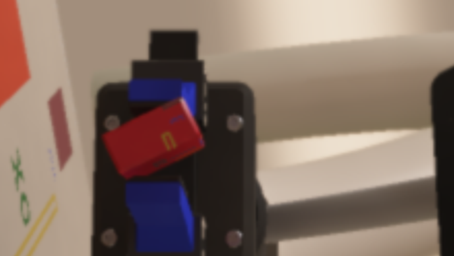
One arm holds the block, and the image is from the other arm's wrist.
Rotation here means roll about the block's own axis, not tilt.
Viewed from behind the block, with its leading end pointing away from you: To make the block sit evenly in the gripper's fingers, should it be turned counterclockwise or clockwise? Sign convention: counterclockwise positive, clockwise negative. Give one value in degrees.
+27

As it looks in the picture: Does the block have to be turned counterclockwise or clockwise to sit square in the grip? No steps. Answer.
Clockwise

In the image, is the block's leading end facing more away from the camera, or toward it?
Toward

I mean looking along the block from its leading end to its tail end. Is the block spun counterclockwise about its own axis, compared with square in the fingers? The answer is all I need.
Yes

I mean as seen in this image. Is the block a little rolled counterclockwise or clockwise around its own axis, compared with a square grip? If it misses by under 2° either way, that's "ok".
Counterclockwise
